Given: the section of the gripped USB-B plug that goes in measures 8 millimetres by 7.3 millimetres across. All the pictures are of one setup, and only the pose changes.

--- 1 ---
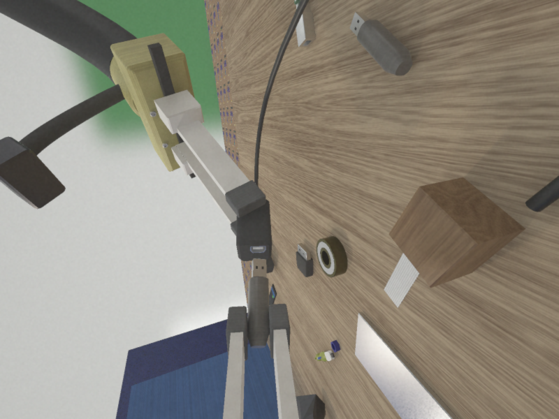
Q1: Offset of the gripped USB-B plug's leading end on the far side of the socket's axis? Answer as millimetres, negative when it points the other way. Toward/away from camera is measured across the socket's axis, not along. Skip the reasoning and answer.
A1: -2
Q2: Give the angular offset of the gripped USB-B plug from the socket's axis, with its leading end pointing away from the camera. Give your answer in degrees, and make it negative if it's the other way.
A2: 1
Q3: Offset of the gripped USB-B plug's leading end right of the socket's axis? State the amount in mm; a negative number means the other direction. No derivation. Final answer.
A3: 0
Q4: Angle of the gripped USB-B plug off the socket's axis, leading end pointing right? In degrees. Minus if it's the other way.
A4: 2
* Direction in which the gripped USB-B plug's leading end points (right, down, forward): [-0.04, -0.82, 0.57]
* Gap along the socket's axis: 9 mm

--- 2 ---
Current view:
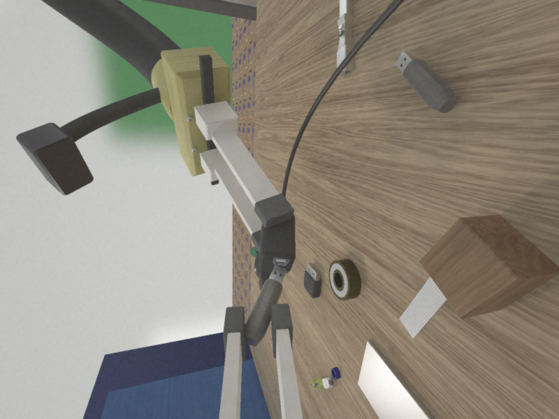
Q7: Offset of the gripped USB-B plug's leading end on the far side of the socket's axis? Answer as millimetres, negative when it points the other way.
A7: 2
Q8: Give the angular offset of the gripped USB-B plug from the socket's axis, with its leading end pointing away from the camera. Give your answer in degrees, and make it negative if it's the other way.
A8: 13
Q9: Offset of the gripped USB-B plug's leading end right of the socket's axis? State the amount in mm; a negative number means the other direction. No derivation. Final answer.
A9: 0
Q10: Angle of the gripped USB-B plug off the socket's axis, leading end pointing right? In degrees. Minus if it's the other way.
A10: 18
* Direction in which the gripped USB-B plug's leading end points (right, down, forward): [0.32, -0.59, 0.74]
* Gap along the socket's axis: 5 mm

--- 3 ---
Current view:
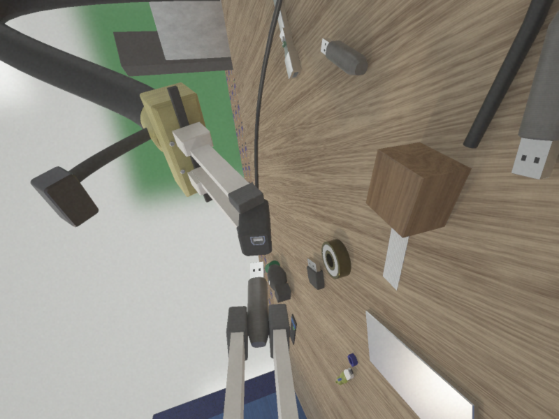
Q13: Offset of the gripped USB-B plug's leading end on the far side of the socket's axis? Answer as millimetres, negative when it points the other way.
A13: -3
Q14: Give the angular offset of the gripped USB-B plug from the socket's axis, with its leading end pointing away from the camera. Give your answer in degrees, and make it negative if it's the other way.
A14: 0
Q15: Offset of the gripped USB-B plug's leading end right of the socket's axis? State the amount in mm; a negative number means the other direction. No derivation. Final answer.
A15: 0
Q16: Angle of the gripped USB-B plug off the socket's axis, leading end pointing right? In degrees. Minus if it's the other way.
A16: 0
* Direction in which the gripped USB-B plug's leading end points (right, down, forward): [-0.07, -0.70, 0.71]
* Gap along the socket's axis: 22 mm

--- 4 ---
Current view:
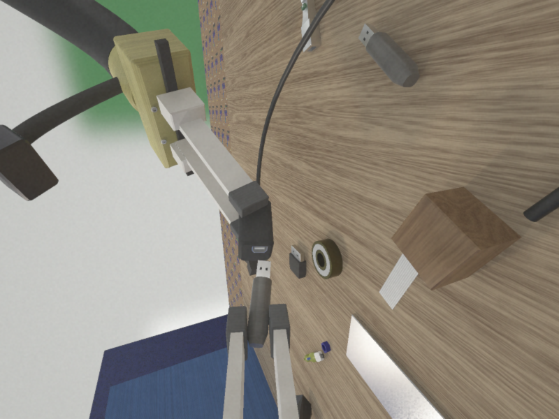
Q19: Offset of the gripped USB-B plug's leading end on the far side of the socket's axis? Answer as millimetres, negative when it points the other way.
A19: 0
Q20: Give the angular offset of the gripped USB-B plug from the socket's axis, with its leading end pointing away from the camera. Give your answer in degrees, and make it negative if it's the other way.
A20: 7
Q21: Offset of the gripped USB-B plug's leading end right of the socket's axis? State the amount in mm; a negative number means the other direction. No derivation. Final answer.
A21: 2
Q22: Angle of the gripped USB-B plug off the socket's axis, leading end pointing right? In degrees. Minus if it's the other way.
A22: 7
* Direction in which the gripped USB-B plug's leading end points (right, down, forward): [0.05, -0.75, 0.66]
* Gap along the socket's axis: 9 mm

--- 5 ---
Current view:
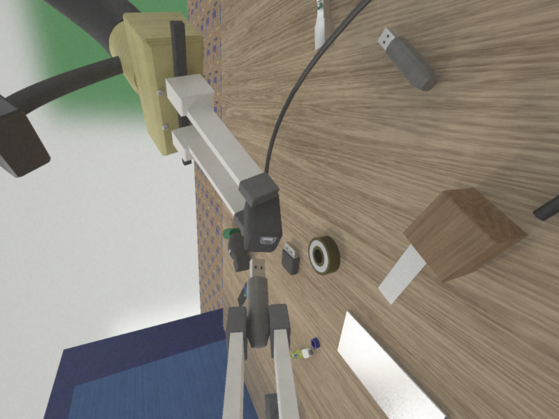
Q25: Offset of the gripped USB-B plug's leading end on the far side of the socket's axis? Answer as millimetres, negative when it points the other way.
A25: 0
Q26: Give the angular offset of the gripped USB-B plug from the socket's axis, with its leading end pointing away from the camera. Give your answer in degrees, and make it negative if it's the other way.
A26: 0
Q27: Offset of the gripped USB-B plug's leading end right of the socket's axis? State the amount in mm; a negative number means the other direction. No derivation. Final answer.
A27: -8
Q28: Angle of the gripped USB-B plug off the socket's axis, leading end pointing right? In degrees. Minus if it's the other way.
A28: 0
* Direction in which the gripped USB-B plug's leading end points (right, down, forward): [-0.07, -0.83, 0.56]
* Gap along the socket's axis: 14 mm

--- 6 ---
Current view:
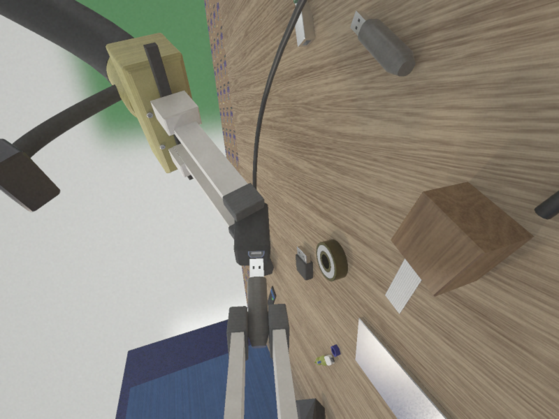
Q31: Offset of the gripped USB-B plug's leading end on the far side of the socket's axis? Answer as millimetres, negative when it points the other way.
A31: 0
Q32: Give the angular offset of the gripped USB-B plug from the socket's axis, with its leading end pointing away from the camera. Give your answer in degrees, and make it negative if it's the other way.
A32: 0
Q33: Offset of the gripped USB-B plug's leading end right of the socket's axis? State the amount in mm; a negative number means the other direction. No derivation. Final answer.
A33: 0
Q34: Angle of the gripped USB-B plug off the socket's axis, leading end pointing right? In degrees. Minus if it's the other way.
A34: 0
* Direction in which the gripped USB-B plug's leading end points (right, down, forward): [-0.07, -0.83, 0.56]
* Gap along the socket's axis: 4 mm

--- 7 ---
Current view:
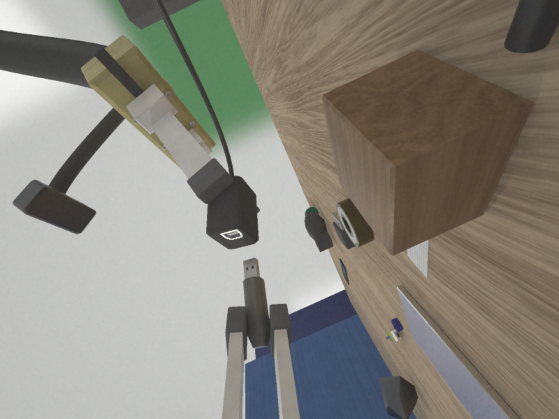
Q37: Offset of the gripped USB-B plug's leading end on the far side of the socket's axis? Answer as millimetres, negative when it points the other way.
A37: 21
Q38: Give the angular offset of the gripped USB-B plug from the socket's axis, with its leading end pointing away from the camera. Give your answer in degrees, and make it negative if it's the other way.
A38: 1
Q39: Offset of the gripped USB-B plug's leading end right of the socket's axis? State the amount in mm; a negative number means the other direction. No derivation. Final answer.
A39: 10
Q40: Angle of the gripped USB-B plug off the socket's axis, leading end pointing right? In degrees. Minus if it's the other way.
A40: -3
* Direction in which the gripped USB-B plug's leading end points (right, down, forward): [-0.15, -0.83, 0.53]
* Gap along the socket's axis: 7 mm

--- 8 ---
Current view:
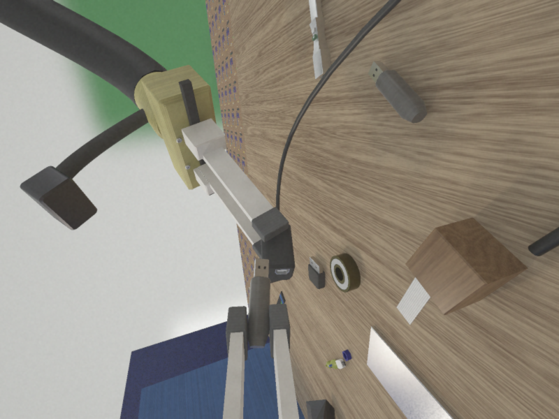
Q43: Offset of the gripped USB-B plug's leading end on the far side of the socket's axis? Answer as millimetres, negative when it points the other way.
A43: -25
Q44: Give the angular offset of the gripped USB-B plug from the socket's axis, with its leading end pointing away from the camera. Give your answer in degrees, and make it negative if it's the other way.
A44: 0
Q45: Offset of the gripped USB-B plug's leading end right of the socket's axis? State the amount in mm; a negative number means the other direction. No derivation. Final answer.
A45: -13
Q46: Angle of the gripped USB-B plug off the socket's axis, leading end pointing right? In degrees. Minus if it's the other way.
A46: 5
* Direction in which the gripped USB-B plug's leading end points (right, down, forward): [0.01, -0.82, 0.57]
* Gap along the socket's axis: 2 mm
